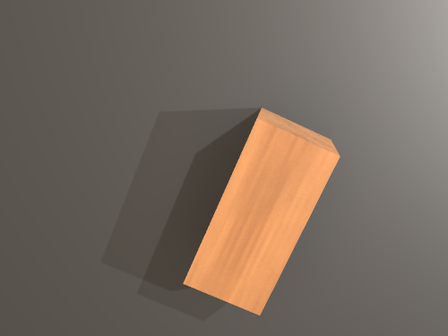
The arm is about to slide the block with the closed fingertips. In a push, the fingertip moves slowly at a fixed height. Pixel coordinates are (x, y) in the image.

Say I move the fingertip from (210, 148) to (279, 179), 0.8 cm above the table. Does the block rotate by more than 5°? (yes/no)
yes
